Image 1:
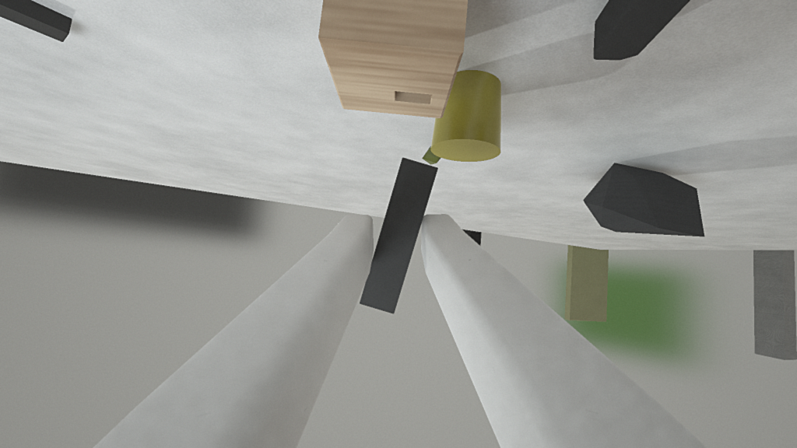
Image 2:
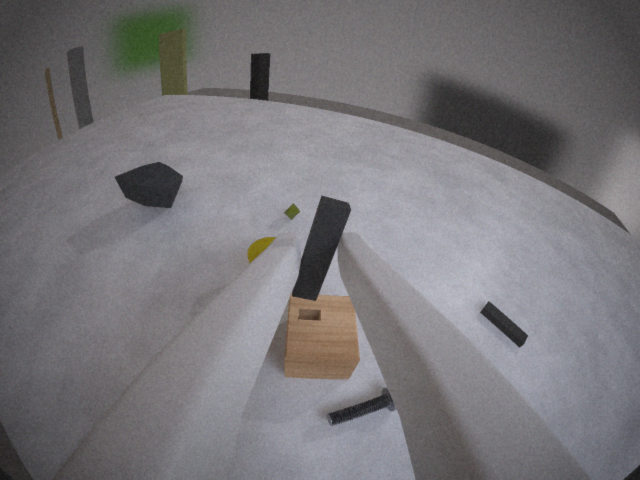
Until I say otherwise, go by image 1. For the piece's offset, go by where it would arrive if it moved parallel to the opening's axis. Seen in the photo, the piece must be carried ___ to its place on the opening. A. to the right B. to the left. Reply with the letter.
B

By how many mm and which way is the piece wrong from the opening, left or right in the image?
4.3 mm right

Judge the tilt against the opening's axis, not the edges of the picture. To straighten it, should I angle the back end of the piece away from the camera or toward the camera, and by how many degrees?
Toward the camera, 11 degrees

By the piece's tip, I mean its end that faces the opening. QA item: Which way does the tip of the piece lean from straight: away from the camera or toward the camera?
The tip leans 11° toward the camera.

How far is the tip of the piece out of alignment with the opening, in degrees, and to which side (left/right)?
11 degrees, right

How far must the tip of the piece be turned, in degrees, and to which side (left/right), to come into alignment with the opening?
11 degrees, left

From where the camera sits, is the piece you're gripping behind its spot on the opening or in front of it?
In front

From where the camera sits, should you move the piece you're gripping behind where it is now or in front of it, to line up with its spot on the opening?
Behind
